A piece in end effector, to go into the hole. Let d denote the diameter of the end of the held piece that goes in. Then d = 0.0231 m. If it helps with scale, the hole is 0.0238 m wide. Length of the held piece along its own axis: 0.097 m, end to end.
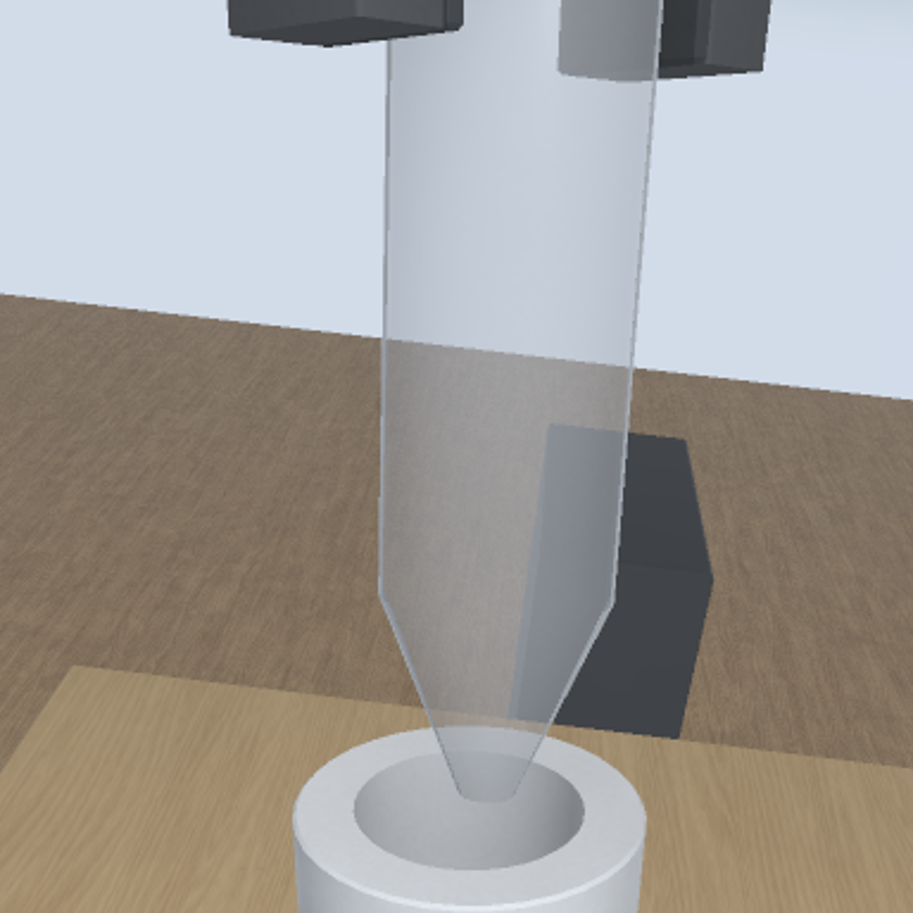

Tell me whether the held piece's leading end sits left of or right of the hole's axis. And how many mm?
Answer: 1.8 mm right
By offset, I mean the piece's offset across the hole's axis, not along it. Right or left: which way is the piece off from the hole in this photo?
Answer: It's off to the right.
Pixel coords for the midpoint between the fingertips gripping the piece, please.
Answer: (515, 54)
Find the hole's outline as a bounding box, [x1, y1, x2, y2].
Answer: [353, 751, 583, 870]
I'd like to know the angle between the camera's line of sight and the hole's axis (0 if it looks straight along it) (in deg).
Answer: 59
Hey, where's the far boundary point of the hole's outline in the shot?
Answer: (470, 750)
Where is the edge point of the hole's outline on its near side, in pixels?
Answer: (467, 870)
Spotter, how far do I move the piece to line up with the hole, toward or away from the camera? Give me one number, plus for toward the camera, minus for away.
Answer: +1.7 mm
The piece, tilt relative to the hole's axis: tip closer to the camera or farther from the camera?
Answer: closer
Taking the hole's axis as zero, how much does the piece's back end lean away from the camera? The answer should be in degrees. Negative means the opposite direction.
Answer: 10
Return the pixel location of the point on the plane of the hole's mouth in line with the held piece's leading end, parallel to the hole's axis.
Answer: (486, 798)
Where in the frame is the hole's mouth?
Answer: (468, 806)
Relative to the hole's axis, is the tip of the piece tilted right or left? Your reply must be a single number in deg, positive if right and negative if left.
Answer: -1
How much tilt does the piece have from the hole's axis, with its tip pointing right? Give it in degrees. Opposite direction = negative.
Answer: -1
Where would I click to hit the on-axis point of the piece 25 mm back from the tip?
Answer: (498, 550)
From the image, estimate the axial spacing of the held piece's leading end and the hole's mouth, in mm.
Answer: 0.6
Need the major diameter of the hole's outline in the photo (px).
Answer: 230
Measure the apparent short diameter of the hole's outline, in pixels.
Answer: 119
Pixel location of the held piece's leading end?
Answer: (486, 792)
